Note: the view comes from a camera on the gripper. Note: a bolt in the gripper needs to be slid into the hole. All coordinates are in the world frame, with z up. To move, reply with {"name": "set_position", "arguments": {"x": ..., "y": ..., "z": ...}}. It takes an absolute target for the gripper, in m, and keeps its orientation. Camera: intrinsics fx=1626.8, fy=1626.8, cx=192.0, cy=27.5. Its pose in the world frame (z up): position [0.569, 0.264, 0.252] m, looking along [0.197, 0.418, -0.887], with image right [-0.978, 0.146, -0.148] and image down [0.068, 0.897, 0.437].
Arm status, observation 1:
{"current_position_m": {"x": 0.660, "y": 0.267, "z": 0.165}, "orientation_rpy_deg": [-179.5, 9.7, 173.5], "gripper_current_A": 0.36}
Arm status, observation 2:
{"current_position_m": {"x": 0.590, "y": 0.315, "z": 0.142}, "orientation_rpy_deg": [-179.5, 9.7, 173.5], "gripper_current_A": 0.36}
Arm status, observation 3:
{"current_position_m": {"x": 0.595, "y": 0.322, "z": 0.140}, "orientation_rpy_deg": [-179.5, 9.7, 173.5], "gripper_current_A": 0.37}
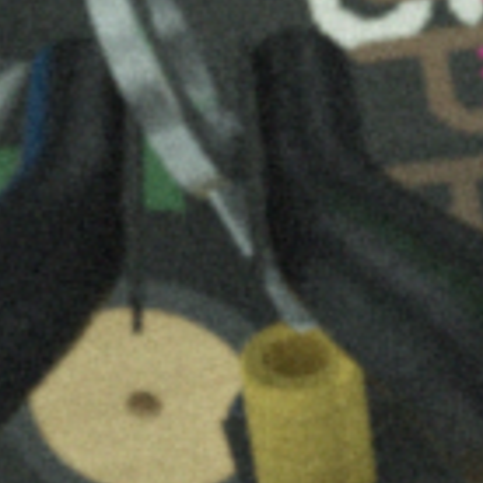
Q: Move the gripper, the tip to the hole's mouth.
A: {"name": "set_position", "arguments": {"x": 0.598, "y": 0.330, "z": 0.136}}
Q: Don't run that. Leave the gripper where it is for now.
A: {"name": "set_position", "arguments": {"x": 0.595, "y": 0.322, "z": 0.140}}
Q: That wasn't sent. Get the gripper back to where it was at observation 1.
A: {"name": "set_position", "arguments": {"x": 0.660, "y": 0.267, "z": 0.165}}
